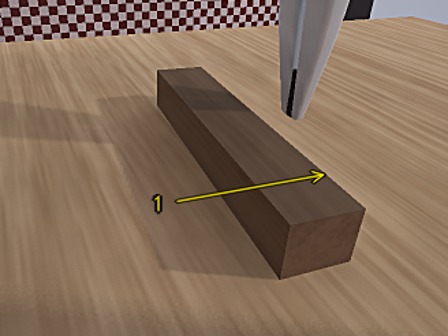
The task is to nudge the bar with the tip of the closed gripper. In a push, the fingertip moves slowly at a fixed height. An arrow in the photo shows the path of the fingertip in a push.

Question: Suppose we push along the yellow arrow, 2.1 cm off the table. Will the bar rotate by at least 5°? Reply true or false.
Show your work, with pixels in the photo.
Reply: The push goes from [177, 201] to [323, 174].
In the photo, it goes mostly right.
The center of mass is at [228, 140]. Projected to the push's height, it's at [228, 130].
The push's line passes below the center of mass.
Pushing right, below the center of mass, turns it counterclockwise.
Answer: true
